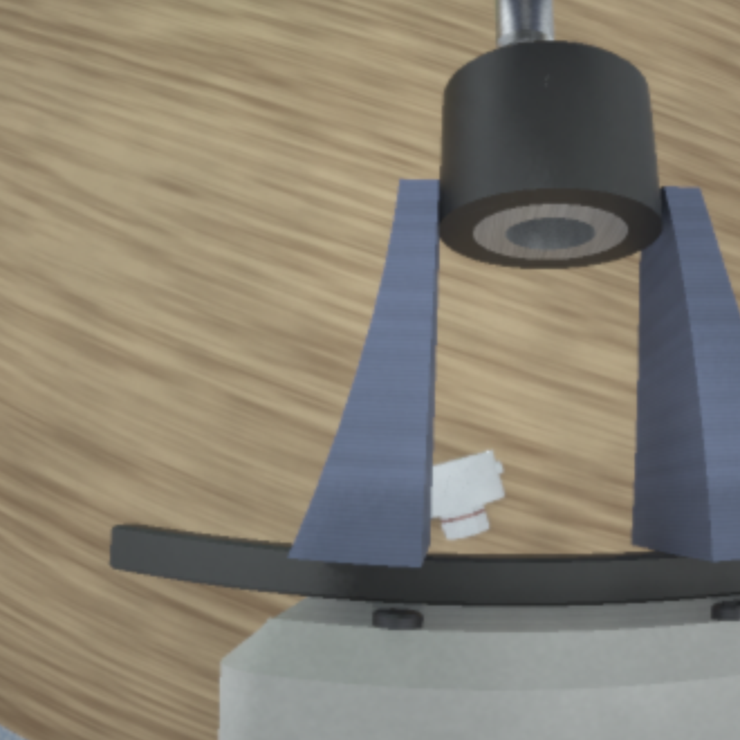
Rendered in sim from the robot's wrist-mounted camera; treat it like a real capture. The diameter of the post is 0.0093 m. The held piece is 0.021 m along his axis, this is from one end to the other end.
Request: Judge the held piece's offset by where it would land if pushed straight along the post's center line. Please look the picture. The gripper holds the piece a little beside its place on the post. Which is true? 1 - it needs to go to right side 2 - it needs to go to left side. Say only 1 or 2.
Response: 2
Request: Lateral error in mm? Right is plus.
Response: 2.8 mm
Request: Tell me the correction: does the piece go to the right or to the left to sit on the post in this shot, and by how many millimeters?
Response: To the left, 2.8 millimeters
